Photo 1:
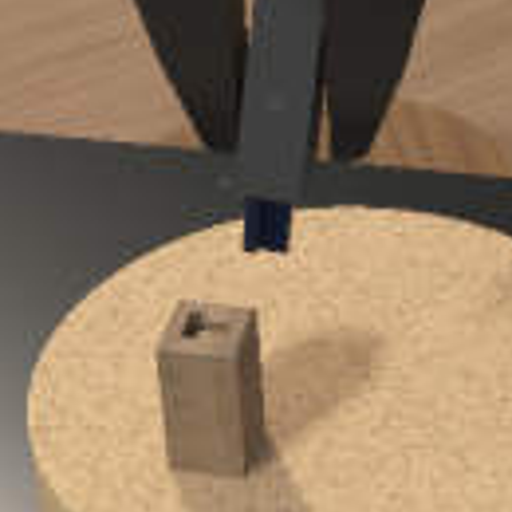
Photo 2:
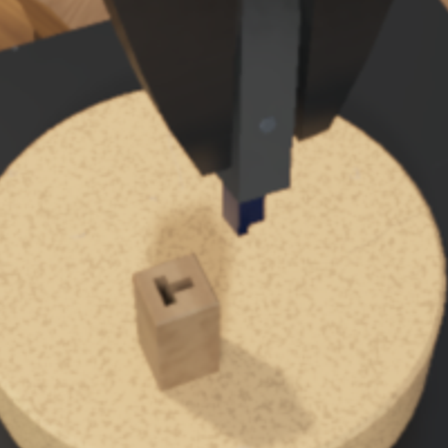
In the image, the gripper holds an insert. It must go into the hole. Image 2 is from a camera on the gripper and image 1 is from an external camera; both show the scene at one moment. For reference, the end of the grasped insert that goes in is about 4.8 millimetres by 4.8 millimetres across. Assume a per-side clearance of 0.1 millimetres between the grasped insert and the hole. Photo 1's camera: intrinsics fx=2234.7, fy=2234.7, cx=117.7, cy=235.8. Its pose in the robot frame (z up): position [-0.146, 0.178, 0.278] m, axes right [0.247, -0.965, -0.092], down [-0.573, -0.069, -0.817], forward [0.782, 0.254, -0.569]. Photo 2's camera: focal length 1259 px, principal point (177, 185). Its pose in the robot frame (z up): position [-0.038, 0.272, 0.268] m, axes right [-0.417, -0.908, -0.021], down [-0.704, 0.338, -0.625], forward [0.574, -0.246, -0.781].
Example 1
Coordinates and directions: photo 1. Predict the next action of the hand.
Tilt the insert's upper end 10 degrees to the left and 12 degrees nearer to the camera, pivoting on its tip. Twist it 3 degrees clockwise, as seen from its upper end. Shift the insert 7.4 mm to the left and 6.0 mm further from the camera. Then push it straight in.

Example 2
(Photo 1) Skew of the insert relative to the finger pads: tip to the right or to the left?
Left
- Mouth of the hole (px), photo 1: (206, 326)
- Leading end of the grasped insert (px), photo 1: (266, 247)
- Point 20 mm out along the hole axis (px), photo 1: (194, 183)
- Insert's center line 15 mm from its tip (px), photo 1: (281, 120)
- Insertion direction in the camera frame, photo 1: [0.09, 0.82, 0.57]
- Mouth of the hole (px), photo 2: (175, 287)
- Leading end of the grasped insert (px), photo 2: (246, 223)
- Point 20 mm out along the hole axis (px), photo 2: (172, 199)
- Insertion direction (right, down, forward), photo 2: [0.02, 0.62, 0.78]
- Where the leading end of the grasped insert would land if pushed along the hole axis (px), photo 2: (243, 286)
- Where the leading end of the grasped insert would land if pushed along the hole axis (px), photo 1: (273, 353)

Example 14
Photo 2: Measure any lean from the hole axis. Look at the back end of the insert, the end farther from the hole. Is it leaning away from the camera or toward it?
Away

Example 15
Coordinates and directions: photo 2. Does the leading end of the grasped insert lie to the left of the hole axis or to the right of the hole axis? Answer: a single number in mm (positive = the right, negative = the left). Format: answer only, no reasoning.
9.5

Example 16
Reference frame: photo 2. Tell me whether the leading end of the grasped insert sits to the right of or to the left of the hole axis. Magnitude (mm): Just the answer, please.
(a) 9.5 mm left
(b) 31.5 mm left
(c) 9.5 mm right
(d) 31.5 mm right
c
